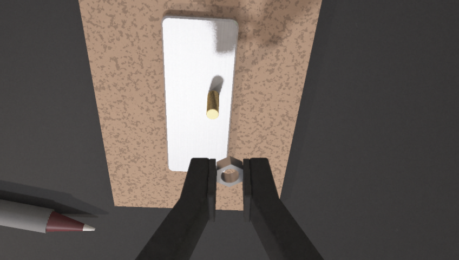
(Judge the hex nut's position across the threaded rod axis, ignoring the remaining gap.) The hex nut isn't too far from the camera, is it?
No, it isn't.

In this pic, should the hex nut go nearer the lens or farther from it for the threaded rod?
Farther

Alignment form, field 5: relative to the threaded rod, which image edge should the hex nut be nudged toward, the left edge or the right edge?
Left edge
